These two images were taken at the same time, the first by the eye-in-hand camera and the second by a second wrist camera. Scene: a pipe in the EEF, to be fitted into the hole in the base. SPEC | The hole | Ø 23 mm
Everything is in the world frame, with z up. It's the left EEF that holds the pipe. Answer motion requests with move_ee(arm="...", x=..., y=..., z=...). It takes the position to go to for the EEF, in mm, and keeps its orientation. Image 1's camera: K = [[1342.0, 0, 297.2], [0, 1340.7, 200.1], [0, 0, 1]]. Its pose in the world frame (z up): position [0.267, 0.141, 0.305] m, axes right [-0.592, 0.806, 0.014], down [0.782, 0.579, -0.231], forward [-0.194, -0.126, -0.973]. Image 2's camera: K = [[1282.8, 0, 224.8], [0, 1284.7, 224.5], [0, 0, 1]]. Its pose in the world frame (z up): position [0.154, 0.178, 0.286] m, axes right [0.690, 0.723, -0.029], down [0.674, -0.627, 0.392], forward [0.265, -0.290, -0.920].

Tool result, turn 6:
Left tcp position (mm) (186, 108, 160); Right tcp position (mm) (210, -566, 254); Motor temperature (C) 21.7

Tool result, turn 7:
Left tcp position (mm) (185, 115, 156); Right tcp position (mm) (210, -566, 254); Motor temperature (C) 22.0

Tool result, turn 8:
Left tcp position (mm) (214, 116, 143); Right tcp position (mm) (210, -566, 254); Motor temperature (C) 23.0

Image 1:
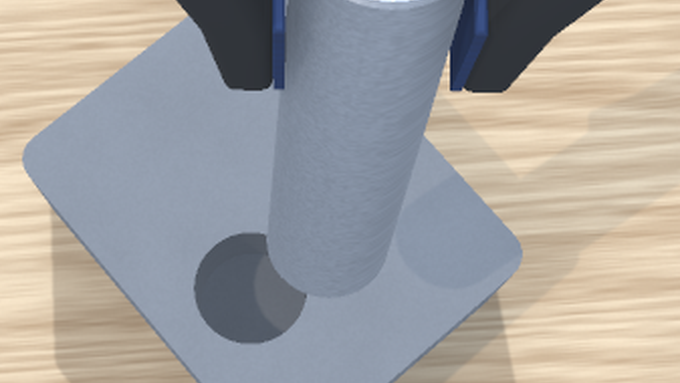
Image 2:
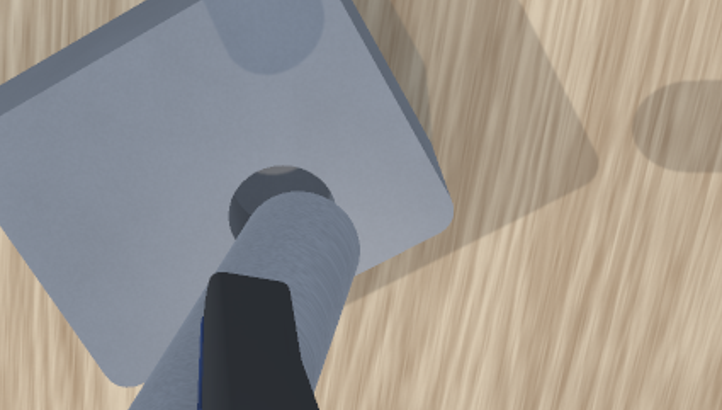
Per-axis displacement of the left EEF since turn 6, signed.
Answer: (28, 8, -17)
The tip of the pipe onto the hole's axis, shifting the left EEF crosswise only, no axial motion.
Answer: move_ee(arm="left", x=222, y=105, z=143)
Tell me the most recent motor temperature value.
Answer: 23.0 C
